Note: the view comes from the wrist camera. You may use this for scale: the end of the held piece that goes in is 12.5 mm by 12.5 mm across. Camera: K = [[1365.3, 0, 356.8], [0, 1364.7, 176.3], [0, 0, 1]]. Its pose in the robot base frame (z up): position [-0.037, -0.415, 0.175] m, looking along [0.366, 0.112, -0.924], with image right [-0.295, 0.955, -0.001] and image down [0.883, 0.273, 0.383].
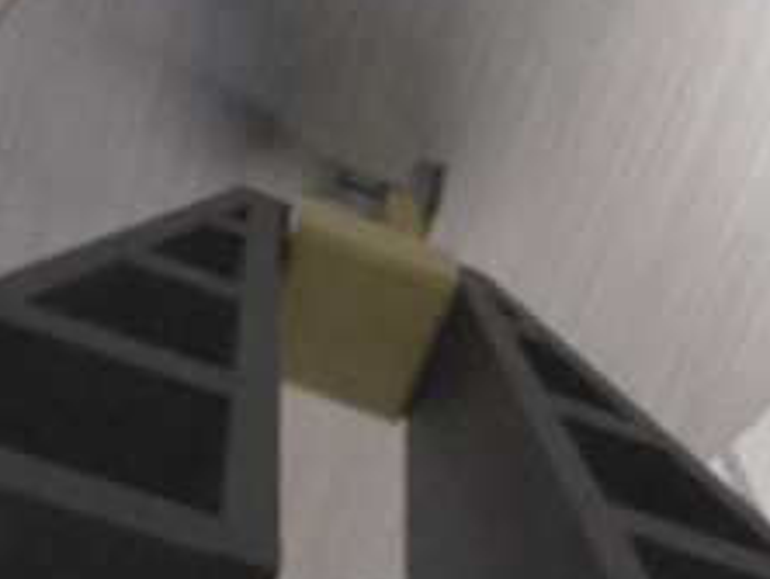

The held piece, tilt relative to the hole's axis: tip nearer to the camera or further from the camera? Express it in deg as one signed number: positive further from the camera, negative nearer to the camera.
8.0

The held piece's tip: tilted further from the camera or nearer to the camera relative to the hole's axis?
further

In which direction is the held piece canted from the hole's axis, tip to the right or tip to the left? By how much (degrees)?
right, 1.1°

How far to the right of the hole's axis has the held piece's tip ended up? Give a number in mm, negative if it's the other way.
-3.5

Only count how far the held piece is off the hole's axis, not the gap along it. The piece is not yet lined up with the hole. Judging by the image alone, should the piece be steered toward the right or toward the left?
Toward the right

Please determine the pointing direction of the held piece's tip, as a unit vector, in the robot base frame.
[0.13, 0.06, -0.99]

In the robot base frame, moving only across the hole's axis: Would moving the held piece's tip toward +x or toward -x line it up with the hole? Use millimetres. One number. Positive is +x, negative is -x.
-4.3

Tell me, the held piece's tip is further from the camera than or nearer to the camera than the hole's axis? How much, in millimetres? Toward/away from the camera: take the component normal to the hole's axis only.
further, 3.3 mm

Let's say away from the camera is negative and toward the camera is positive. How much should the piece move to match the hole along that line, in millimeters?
+3.3 mm

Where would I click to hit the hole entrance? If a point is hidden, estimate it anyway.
[384, 201]

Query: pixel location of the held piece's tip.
[357, 228]

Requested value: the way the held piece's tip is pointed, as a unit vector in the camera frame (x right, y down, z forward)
[0.02, -0.25, 0.97]

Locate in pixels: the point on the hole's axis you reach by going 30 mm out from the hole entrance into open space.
[388, 312]

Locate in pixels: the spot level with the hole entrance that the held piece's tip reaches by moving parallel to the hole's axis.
[357, 225]

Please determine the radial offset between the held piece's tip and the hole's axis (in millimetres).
4.8 mm

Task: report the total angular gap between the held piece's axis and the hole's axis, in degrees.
8.1°
